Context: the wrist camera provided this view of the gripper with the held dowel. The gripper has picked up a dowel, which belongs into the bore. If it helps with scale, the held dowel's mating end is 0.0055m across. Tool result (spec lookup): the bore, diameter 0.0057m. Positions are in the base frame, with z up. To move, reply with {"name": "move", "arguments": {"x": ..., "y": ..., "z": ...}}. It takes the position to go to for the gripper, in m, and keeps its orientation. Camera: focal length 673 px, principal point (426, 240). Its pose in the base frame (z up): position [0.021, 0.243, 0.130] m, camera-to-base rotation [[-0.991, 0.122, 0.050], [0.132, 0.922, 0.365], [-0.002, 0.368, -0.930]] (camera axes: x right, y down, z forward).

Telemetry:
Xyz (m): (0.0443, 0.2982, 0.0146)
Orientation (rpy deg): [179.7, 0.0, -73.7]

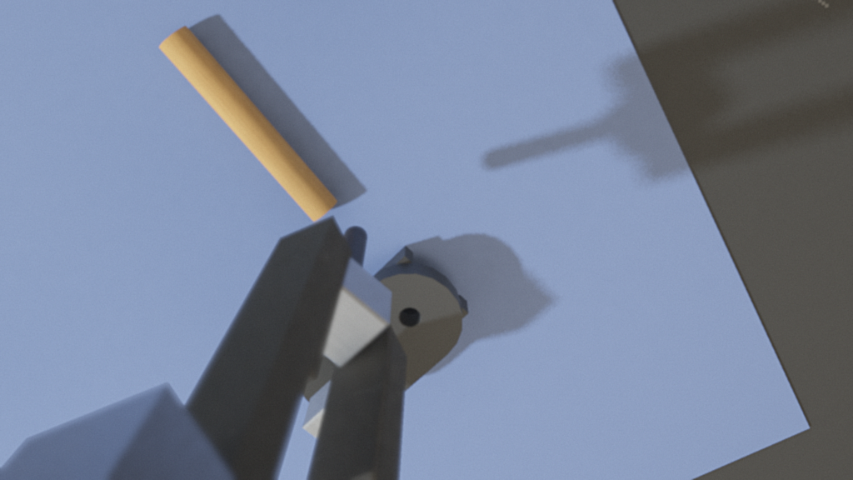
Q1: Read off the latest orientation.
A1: [179.7, 0.0, -73.7]

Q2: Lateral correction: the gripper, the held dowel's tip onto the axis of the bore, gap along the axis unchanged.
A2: {"name": "move", "arguments": {"x": 0.0361, "y": 0.3274, "z": 0.0146}}
